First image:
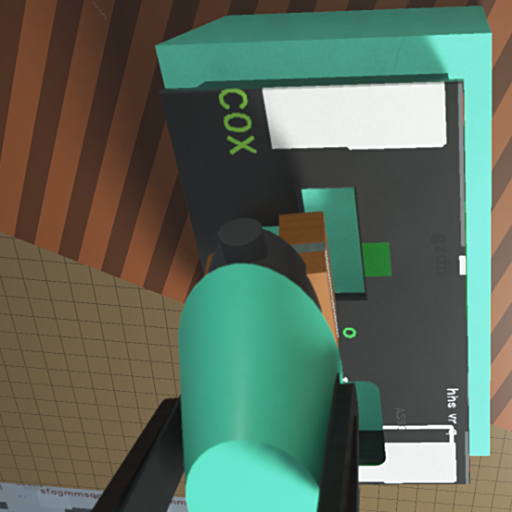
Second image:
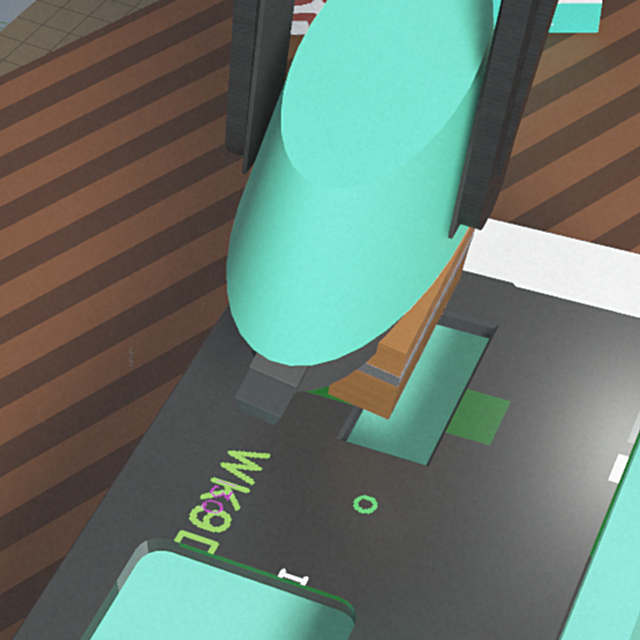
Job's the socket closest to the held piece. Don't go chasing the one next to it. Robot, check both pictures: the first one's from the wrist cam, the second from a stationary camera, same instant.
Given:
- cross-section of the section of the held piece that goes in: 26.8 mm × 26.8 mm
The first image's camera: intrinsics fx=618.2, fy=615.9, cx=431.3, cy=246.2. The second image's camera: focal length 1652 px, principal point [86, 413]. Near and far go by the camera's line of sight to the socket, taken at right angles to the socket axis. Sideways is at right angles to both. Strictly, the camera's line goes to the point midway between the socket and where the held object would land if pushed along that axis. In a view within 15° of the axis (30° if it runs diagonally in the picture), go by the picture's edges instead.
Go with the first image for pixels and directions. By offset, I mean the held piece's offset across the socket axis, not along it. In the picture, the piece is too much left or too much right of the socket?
Too much left
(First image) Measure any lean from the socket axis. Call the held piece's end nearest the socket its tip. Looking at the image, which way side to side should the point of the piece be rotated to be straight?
Right
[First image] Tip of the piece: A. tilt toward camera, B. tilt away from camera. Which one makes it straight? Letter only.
B
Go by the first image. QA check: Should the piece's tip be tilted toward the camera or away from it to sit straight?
The tip should be tilted 6° away from the camera.
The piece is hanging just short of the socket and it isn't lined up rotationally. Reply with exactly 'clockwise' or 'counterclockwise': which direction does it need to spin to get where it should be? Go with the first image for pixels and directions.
counterclockwise
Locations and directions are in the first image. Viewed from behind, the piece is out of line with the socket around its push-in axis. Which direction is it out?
Clockwise
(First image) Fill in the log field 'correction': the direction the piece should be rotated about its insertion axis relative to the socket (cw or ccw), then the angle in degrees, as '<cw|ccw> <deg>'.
ccw 2
